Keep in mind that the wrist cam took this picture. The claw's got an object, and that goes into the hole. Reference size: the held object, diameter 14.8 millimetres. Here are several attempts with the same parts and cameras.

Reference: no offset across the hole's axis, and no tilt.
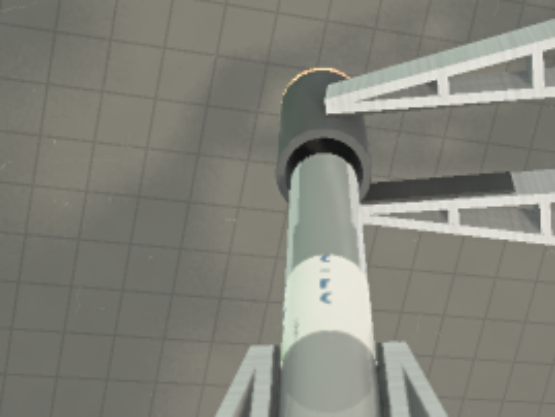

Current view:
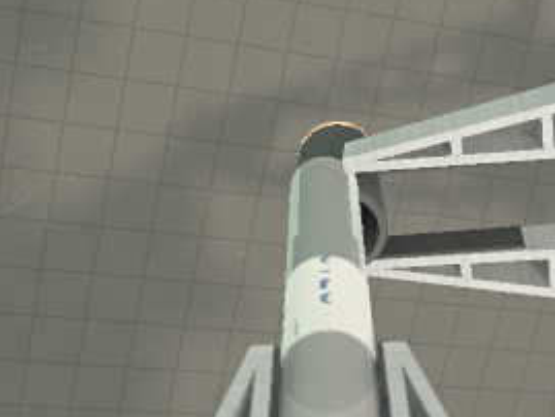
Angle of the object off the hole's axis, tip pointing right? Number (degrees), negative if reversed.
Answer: 0
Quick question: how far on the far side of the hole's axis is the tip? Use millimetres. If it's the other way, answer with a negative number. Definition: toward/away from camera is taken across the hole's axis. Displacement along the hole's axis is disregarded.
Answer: -15.6
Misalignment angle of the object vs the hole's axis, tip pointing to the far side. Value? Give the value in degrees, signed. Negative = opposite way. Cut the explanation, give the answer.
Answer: 0
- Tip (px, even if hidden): (324, 186)

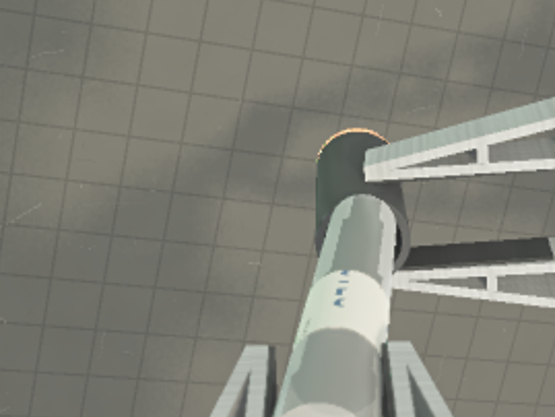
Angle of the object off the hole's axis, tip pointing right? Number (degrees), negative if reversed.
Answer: 5
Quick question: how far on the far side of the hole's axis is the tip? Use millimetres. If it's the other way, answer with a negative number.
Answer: -4.8
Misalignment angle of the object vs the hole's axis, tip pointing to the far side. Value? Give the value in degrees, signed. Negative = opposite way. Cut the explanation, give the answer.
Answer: 7
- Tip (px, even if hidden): (363, 224)

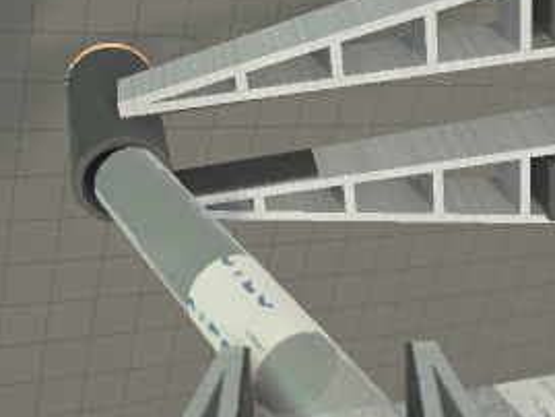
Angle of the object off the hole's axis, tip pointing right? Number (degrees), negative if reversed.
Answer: -16
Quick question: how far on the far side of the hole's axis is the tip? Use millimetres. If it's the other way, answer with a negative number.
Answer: -4.1
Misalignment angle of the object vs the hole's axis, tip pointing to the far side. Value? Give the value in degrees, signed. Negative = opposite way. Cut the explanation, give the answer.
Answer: 5
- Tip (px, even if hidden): (127, 178)

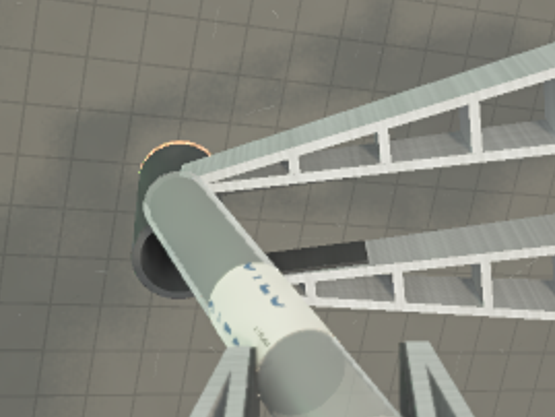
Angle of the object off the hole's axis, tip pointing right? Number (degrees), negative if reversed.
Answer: -15
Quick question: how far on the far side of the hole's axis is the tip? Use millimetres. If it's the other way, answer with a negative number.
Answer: -16.8
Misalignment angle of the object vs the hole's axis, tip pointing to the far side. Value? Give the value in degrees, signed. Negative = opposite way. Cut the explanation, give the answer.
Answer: 2
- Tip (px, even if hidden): (175, 201)

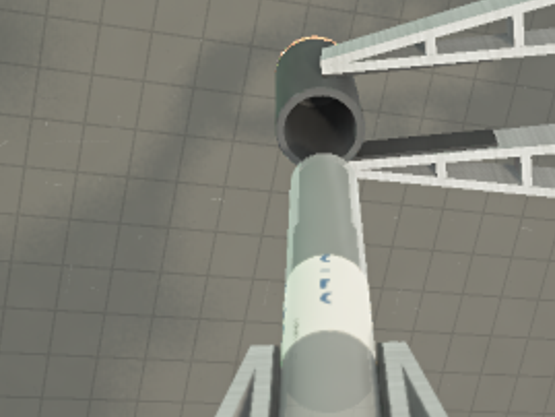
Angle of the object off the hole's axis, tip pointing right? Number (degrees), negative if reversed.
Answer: 2
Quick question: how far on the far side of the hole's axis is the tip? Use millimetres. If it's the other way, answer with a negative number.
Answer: 3.8
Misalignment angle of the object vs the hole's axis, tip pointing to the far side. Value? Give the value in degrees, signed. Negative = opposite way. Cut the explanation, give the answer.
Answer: 0
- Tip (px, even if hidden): (324, 182)
